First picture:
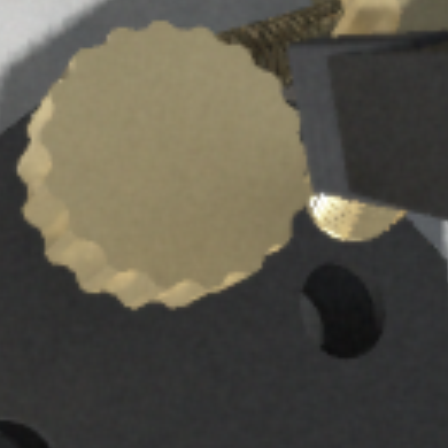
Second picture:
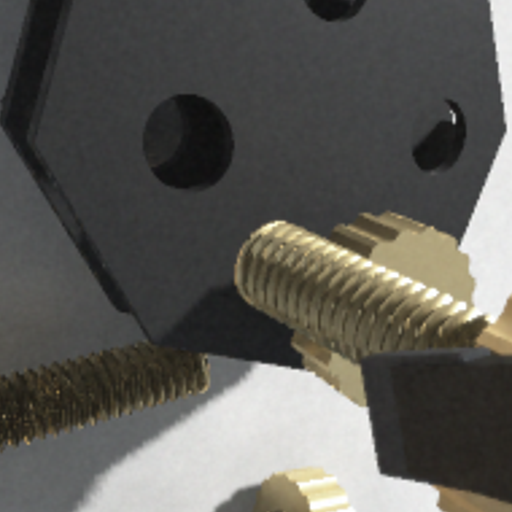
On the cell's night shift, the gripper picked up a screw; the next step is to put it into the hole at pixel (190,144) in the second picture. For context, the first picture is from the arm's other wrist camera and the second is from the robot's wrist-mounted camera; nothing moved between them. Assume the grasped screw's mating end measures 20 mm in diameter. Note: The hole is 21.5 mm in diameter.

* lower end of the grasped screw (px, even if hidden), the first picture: (349, 194)
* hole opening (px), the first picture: (343, 308)
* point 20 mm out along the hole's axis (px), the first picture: (392, 290)
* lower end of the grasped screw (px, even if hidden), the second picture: (269, 263)
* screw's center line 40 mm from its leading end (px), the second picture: (408, 334)
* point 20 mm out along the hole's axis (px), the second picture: (230, 160)
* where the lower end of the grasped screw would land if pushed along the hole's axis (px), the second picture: (214, 232)
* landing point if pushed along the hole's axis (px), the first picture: (288, 228)
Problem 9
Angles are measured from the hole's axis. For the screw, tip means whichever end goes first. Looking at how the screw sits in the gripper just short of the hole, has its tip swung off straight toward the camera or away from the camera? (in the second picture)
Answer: Its tip has swung 12° toward the camera.
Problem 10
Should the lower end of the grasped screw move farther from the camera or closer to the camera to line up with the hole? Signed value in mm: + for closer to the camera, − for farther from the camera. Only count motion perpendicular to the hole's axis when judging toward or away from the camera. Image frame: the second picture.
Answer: 14.2
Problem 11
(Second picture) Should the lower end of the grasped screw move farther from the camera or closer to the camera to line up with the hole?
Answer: closer
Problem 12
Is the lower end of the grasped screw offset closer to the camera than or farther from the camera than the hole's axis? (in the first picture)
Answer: closer
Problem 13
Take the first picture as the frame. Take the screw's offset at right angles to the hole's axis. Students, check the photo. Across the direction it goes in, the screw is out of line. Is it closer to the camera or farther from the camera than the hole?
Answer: Closer
